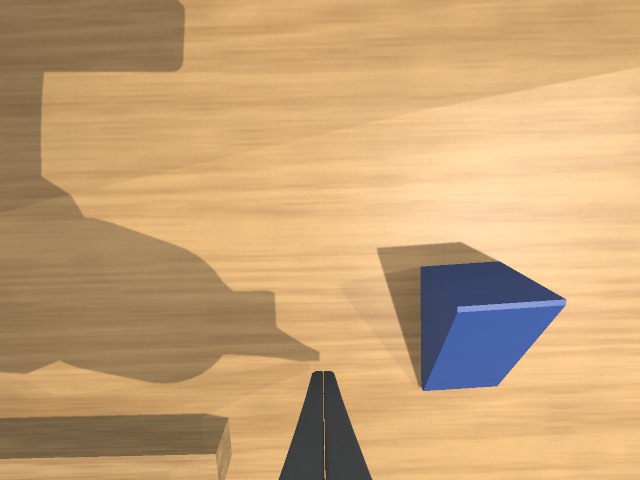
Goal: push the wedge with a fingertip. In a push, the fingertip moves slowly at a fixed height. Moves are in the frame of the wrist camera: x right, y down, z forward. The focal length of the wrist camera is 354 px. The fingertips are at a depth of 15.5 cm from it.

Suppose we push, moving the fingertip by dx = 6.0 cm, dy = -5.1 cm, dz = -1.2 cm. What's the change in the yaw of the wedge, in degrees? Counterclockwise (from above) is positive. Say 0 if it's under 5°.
-38

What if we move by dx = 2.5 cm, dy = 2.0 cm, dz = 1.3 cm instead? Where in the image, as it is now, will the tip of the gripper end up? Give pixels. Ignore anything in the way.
(374, 407)
